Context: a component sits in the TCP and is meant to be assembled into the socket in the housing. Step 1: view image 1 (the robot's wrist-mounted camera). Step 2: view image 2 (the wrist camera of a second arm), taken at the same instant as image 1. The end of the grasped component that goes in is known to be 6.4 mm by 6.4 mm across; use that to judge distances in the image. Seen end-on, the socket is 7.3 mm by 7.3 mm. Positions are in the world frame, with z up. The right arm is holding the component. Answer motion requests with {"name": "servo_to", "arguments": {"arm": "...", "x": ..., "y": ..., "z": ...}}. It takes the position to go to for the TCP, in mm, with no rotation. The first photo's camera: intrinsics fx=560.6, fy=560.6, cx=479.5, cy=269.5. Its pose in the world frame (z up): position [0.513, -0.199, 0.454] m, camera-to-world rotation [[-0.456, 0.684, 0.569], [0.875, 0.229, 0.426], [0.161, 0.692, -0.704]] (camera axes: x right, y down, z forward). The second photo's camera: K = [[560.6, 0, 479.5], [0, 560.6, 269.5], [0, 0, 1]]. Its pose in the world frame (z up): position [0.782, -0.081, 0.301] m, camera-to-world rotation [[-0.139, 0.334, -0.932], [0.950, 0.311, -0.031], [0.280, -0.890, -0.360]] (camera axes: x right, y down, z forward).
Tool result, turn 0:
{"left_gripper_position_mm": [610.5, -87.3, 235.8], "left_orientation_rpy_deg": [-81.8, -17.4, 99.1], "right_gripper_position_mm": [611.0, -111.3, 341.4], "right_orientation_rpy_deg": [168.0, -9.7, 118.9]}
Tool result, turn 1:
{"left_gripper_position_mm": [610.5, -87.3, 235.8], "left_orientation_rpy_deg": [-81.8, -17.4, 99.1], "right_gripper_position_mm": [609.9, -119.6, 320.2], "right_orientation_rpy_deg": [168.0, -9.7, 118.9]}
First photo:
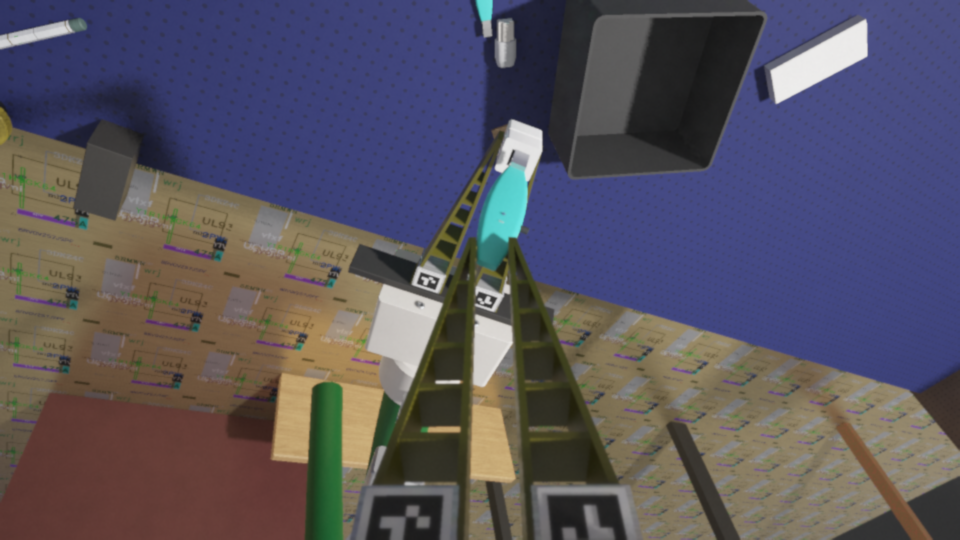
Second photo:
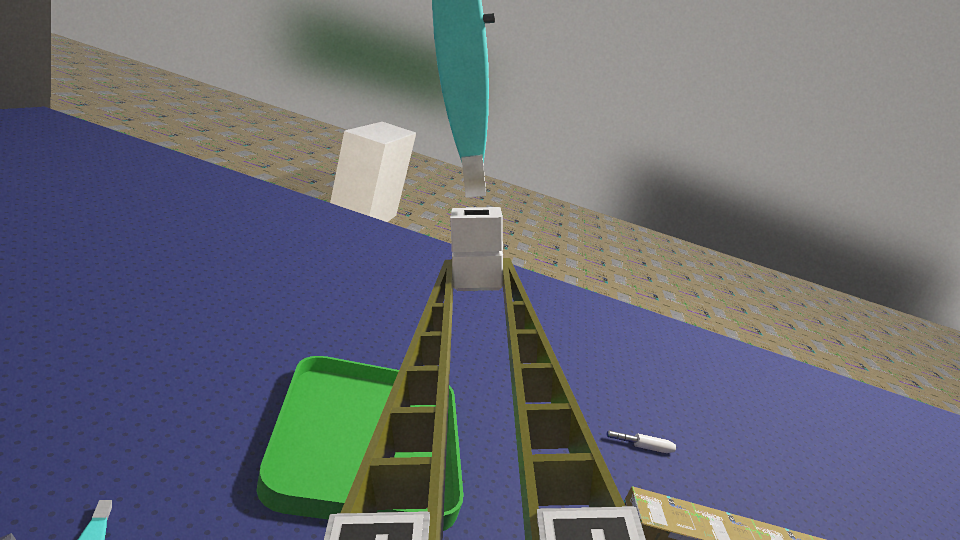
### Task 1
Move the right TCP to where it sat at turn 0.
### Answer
{"name": "servo_to", "arguments": {"arm": "right", "x": 611.0, "y": -111.3, "z": 341.4}}
